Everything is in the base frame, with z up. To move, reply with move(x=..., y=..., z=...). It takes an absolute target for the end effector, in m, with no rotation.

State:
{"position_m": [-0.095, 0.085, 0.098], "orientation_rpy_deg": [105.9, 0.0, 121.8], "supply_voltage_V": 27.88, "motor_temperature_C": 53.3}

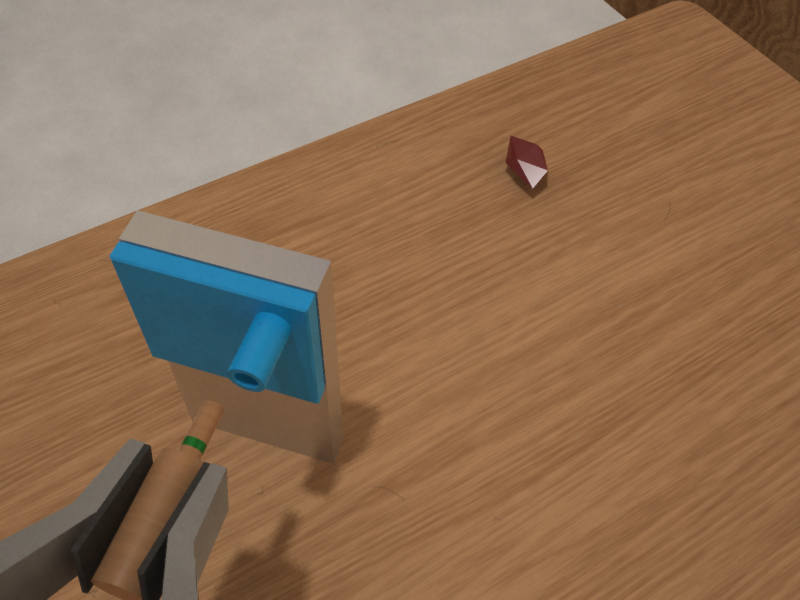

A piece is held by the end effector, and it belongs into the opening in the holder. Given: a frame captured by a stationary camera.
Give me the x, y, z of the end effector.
[-0.095, 0.085, 0.098]
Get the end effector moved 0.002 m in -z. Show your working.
Now at [-0.095, 0.085, 0.098]
Move by [0.000, 0.000, -0.002]
x: -0.095 + 0.000 = -0.095
y: 0.085 + 0.000 = 0.085
z: 0.098 - 0.002 = 0.096
=> move(x=-0.095, y=0.085, z=0.096)
